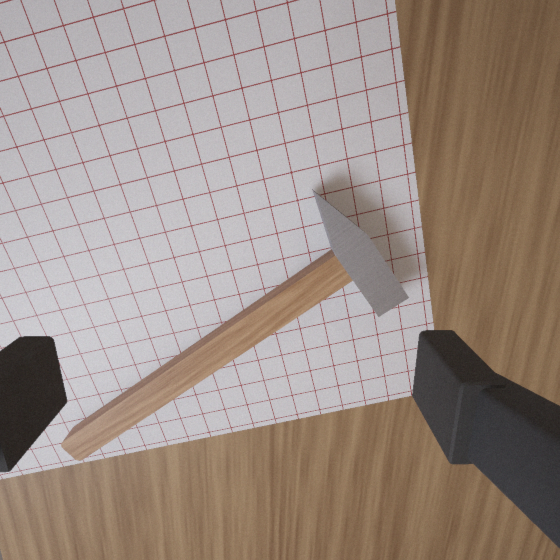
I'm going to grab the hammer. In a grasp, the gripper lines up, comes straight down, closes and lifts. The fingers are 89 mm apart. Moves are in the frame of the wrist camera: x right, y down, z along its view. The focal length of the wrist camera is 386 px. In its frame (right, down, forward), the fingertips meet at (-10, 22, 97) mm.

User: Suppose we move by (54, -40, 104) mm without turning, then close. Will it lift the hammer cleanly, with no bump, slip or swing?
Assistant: No
